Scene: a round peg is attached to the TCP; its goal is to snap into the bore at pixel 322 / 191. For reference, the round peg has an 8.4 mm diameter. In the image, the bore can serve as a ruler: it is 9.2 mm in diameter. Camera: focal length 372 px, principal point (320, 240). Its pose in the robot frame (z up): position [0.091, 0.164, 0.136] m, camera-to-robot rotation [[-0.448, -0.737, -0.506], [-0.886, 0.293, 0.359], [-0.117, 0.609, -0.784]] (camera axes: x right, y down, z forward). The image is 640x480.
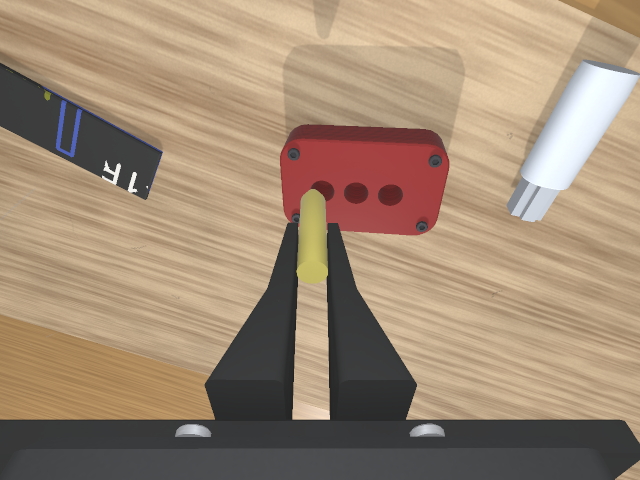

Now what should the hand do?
Tilt the round peg's tail end 7° to the left, pivoting on its tip. Shift the round peg 3.0 mm to the right and 3.9 mm away from the viewer. Then slide it straight in.
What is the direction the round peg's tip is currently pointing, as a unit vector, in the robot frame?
[0.06, 0.11, -0.99]
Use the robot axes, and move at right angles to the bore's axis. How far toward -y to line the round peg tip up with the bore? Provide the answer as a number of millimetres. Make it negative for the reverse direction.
-0.1
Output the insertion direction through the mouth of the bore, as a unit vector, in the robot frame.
[0.00, 0.00, -1.00]
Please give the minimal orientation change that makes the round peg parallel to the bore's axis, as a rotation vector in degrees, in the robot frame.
[-6, 4, 0]
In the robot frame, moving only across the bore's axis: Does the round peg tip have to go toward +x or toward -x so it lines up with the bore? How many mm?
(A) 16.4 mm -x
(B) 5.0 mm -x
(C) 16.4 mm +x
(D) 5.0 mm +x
B
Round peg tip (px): (313, 194)
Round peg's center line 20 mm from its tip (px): (312, 228)
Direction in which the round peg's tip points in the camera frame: [-0.01, -0.62, 0.79]
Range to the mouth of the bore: 14.2 cm
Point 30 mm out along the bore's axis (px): (311, 239)
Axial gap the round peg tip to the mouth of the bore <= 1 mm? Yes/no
No
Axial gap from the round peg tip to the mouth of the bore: 9.8 mm
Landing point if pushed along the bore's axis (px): (316, 180)
